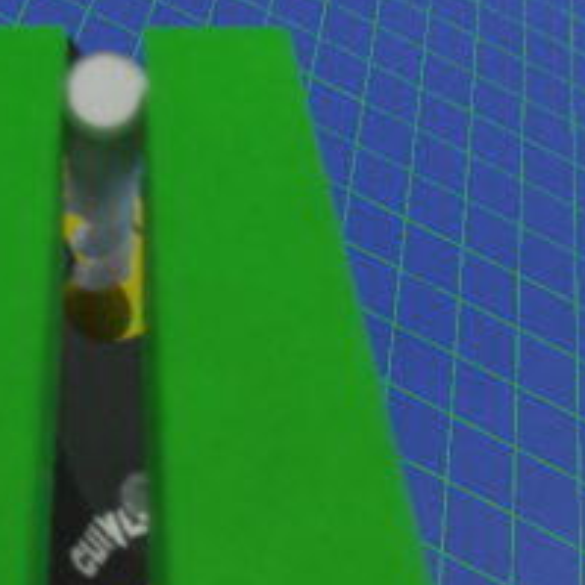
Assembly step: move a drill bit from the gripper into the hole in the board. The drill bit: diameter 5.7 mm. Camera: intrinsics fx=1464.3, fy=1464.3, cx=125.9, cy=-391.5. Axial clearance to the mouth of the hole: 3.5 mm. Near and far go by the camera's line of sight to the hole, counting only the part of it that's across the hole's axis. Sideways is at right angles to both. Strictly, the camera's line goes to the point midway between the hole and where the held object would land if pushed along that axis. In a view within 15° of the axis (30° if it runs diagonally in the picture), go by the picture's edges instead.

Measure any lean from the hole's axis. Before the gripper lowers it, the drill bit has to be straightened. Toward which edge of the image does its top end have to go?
Right

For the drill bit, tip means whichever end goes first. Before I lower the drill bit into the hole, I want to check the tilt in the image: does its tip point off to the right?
Yes

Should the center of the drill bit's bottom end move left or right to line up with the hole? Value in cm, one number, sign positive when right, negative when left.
0.13

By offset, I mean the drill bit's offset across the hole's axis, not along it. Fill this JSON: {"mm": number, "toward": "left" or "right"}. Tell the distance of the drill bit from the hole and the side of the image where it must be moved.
{"mm": 1.3, "toward": "right"}

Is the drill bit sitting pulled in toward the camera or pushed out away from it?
Pushed out away from the camera, 0.8 mm.

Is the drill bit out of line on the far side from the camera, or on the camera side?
On the far side from the camera, 0.8 mm.

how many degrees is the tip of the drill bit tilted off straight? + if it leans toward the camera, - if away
-30°

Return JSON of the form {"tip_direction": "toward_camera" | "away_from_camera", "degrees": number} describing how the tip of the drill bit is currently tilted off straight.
{"tip_direction": "away_from_camera", "degrees": 30}

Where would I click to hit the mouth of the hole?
(97,306)

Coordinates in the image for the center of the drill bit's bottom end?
(102,272)

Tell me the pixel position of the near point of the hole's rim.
(80,334)

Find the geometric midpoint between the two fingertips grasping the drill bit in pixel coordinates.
(103,140)

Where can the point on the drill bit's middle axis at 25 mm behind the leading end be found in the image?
(102,213)

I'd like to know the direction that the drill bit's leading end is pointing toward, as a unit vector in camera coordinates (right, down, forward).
[-0.02, 0.57, 0.82]

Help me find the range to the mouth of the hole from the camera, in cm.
16.2 cm

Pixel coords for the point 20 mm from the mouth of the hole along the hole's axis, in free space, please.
(171,184)

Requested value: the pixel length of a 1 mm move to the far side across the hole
8.5

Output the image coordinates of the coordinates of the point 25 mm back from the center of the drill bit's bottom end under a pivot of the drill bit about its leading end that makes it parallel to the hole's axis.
(198,114)

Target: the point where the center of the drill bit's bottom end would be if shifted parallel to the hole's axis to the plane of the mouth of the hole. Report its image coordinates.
(90,292)
